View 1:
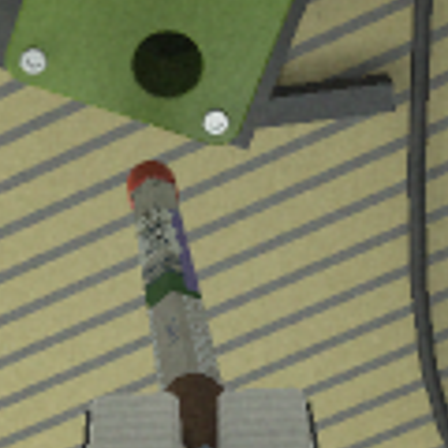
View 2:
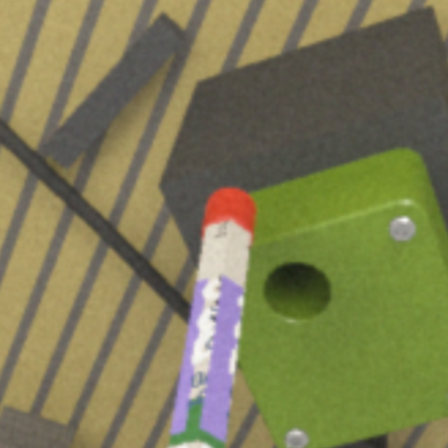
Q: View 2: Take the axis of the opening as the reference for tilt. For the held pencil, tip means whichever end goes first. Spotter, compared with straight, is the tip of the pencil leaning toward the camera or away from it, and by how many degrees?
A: Toward the camera, 7°
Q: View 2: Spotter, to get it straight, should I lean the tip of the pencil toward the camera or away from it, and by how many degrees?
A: Away from the camera, 7°
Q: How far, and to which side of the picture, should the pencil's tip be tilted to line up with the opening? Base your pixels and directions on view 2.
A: 2° to the right
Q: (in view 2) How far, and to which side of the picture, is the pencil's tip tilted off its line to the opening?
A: 2° to the left
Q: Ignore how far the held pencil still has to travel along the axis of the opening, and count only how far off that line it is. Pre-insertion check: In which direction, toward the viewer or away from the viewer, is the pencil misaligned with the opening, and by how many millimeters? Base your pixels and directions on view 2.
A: Toward the viewer, 17.8 mm
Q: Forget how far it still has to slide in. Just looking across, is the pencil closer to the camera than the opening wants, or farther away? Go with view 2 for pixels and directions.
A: closer
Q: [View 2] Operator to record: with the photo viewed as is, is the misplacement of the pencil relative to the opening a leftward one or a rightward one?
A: Leftward
